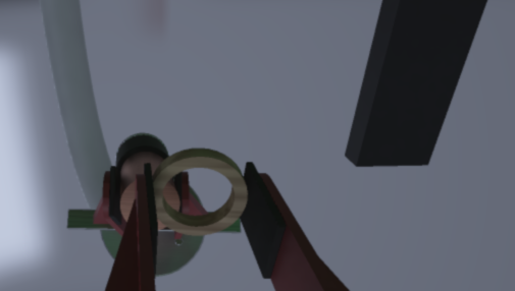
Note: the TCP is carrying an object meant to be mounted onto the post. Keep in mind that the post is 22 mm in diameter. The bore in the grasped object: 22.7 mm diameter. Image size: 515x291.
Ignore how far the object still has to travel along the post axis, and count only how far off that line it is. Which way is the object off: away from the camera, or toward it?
toward

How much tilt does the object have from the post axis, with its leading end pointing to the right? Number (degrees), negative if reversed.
9

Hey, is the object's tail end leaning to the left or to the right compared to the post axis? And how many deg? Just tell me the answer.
9° left

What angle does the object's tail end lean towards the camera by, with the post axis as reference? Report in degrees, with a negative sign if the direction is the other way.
-10

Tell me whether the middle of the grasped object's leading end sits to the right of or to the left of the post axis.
Right

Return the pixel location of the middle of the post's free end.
(149, 204)

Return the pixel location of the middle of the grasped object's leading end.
(196, 188)

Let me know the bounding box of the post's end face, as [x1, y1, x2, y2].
[120, 177, 179, 231]

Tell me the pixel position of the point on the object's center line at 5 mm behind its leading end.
(197, 196)

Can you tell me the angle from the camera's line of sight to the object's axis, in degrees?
33

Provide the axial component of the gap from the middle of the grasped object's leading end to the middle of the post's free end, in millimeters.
11.8

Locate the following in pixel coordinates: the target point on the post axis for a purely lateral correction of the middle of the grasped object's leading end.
(152, 218)

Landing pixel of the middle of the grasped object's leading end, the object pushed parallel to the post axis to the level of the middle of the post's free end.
(190, 176)

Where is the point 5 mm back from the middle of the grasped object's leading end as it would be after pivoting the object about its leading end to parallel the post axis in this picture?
(199, 193)
